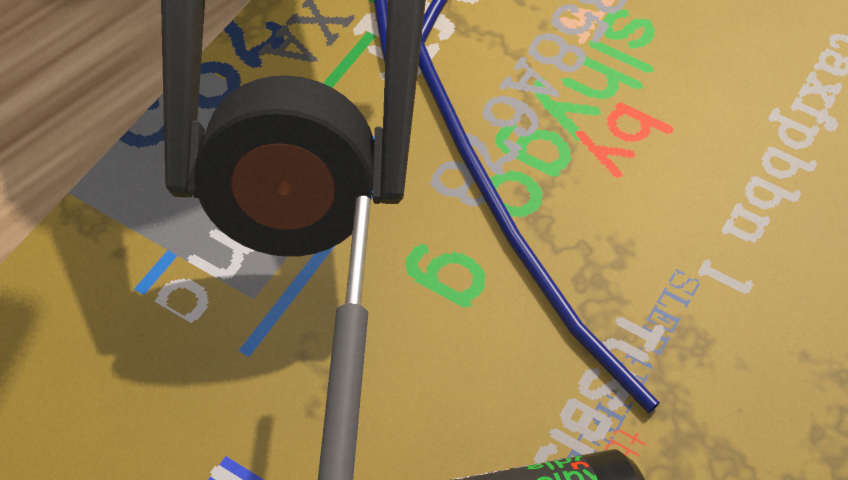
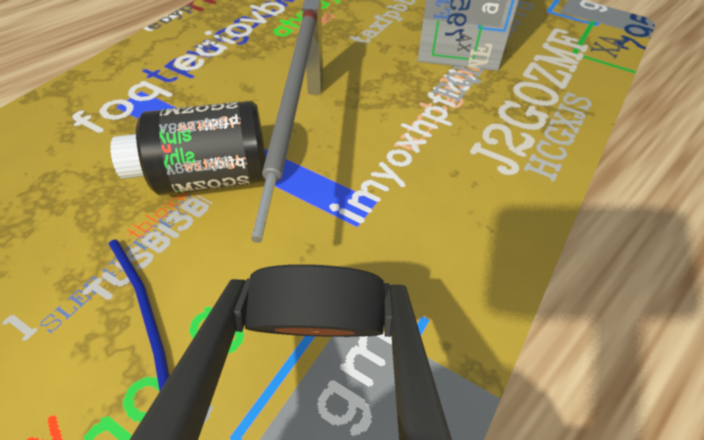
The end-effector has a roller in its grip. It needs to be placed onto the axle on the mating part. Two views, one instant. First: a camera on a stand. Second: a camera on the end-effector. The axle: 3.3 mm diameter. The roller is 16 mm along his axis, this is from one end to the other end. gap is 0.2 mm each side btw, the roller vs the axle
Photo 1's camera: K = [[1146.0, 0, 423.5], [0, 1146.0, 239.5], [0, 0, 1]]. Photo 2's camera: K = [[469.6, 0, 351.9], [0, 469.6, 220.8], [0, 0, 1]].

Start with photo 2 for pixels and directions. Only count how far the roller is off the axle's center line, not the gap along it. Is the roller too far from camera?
Yes
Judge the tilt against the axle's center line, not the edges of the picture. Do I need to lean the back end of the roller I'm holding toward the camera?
Yes.
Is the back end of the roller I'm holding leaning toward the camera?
No.
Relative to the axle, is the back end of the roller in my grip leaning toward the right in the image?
Yes
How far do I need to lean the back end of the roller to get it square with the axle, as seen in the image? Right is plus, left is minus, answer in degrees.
-6°
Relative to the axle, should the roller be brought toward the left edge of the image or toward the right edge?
It should be brought toward the left edge.
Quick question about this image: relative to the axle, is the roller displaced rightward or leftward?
It's displaced rightward.
